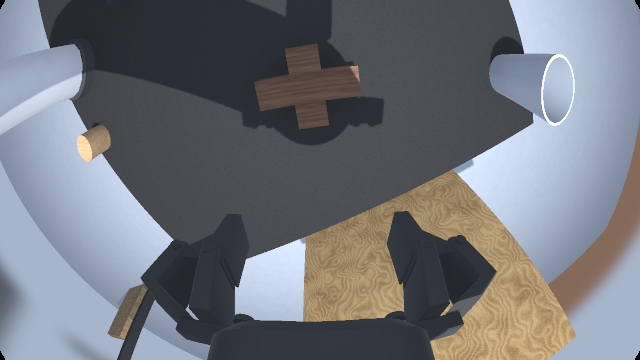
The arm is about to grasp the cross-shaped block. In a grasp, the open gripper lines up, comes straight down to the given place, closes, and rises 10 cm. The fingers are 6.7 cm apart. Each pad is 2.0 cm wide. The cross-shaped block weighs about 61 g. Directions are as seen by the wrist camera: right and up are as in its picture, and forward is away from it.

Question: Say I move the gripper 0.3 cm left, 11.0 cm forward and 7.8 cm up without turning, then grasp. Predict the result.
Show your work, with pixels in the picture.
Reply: Open fingertips: (281, 122) and (351, 121)
Their height above the table: 1.6 cm
Way in: clear.
The fingers overlap it by 1.1 cm from their tips.
Width at the pads: 2.9 cm
Once gripped, the pads press on it about 5° from head-on.
Weight: about 61 g
Center of mass: (308, 85), 3.2 cm horizontally from the middle of where it's gripped
The pads can hold that.
Answer: It's held firmly, and lifts cleanly.
